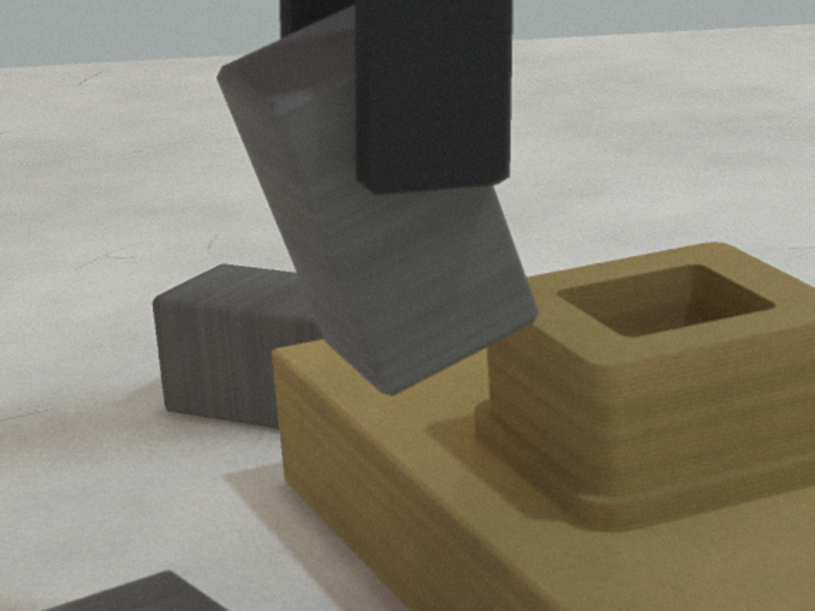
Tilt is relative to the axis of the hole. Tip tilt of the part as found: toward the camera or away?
As found, the tip is tilted 8° away from the camera.

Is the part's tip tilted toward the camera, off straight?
No.

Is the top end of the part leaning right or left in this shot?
Left.

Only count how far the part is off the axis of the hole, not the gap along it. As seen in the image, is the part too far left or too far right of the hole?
Too far left

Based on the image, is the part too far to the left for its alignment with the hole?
Yes

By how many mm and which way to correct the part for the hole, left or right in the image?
25.9 mm right

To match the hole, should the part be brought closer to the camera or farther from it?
Farther

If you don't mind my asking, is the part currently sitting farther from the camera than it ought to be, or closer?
closer
